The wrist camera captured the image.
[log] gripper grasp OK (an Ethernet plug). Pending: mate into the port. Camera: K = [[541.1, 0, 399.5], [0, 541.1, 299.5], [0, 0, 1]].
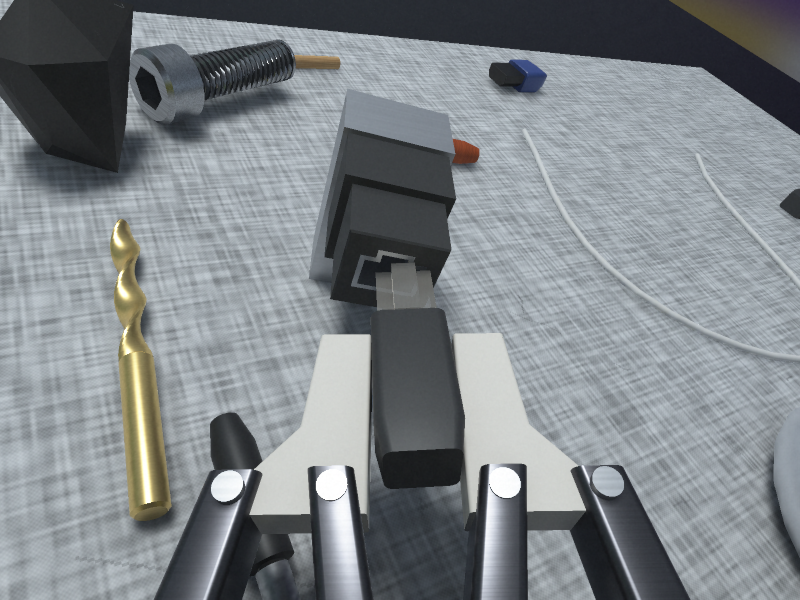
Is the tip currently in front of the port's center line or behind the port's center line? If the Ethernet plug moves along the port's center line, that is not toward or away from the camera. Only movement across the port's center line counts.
behind
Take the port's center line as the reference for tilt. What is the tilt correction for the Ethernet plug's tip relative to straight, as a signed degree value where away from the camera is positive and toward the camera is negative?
-7.0°
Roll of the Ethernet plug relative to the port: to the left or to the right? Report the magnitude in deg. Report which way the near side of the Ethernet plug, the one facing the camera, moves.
left, 16.0°
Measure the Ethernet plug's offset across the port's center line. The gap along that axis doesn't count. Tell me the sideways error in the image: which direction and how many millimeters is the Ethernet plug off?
Right, 3.1 mm
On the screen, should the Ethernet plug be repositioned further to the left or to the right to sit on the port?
It should be repositioned further to the left.
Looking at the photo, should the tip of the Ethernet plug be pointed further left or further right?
It should be pointed further right.
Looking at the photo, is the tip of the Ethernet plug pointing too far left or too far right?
It's pointing too far left.
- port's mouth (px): [388, 276]
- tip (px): [402, 283]
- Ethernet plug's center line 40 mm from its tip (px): [419, 436]
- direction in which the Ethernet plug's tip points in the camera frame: [-0.06, -0.64, 0.77]
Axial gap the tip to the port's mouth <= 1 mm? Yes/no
yes
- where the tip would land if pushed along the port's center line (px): [402, 280]
